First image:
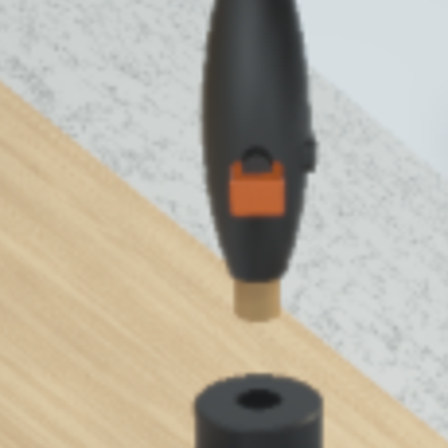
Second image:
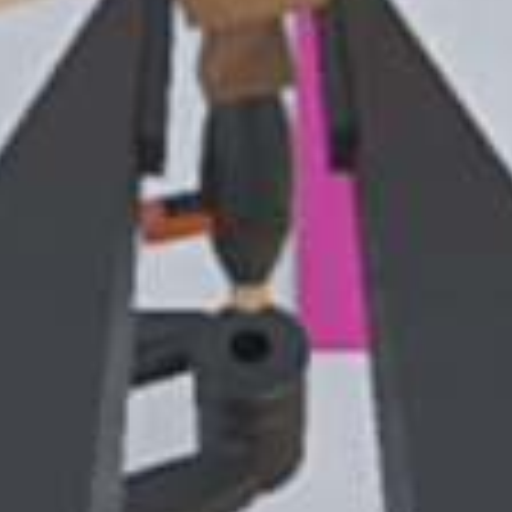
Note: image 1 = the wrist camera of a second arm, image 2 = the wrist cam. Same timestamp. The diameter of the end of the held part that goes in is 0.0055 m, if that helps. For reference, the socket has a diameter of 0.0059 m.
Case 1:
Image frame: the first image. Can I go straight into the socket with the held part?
Yes. It's lined up and straight, so push it straight in.
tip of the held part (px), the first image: [257, 314]
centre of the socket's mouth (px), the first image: [258, 399]
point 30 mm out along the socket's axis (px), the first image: [256, 149]
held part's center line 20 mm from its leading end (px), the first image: [256, 139]
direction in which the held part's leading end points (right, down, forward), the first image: [0.00, 0.88, 0.47]
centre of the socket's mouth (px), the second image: [249, 346]
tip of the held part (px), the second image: [249, 293]
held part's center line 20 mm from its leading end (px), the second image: [247, 184]
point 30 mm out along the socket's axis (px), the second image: [247, 191]
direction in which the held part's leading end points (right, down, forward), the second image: [0.00, 0.81, 0.58]
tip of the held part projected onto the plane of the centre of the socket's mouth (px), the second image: [249, 346]
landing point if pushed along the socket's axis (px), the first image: [258, 399]

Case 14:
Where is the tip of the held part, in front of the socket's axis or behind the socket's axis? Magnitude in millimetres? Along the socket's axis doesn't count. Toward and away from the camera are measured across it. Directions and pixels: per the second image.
0.0 mm
